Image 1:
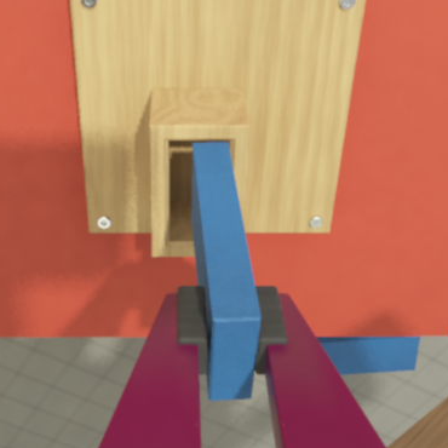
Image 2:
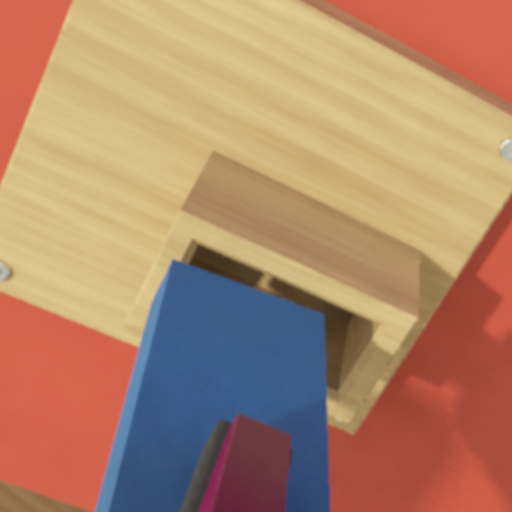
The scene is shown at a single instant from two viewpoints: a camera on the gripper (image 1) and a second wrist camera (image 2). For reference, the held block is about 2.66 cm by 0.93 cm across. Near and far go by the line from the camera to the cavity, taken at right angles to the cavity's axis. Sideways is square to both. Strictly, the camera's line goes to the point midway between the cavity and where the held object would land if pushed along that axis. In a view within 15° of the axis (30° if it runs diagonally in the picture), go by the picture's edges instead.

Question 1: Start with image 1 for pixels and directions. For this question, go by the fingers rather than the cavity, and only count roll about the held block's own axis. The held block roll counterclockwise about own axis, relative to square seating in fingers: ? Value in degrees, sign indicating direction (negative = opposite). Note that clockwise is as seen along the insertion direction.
0
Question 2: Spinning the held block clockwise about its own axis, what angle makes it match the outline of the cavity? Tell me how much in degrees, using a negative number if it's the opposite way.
0
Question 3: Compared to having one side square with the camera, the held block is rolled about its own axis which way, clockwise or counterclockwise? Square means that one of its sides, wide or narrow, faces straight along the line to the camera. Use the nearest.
Clockwise
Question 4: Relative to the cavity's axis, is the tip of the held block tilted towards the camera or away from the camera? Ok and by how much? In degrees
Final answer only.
Towards, 7 deg
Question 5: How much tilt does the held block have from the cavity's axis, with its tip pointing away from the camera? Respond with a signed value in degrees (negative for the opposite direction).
-7
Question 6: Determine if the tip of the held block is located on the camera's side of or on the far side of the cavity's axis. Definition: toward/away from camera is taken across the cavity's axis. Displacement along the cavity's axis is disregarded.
Camera's side
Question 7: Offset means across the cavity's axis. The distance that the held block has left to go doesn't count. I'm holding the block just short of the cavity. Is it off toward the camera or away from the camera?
It's off toward the camera.
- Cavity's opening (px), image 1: (198, 196)
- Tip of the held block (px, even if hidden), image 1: (208, 181)
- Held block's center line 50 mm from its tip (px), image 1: (228, 325)
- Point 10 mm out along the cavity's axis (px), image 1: (199, 216)
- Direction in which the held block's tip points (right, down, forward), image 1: [-0.05, -0.62, 0.79]
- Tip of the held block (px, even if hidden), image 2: (239, 307)
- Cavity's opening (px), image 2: (270, 325)
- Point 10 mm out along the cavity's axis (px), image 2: (261, 359)
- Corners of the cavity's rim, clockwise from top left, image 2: (196, 247), (380, 329), (337, 396), (159, 321)
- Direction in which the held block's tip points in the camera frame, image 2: [-0.18, -0.47, 0.86]
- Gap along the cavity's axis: 2.6 mm
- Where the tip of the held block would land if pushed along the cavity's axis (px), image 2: (242, 299)
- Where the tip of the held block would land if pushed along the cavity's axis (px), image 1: (208, 176)
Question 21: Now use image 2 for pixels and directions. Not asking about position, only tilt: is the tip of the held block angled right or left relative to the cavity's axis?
Left
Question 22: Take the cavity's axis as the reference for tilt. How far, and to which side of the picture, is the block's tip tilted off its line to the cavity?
7° to the left
